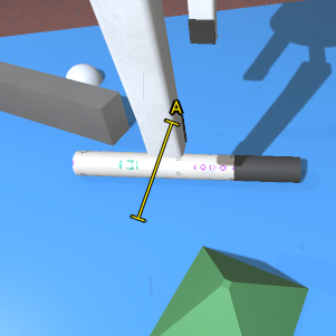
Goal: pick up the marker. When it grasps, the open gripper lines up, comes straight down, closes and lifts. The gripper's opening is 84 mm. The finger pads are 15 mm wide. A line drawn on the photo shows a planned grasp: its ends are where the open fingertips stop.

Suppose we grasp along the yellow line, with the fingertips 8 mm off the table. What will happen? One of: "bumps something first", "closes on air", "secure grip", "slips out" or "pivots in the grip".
secure grip
